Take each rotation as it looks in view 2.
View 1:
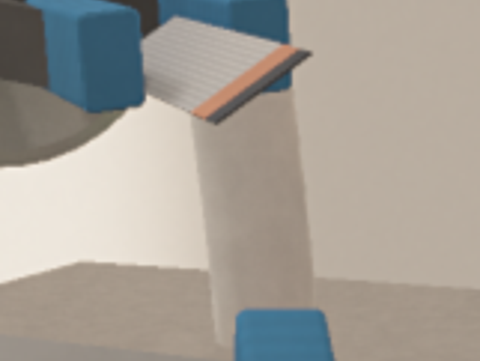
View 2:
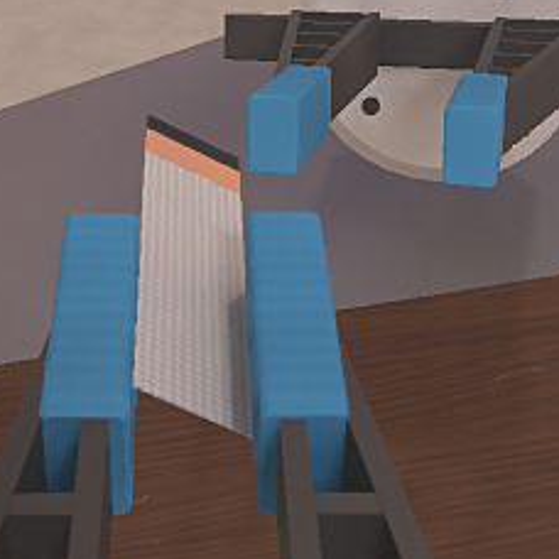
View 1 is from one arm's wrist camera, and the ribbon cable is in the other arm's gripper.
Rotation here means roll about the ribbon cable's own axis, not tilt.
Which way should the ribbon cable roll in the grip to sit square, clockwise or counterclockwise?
Counterclockwise
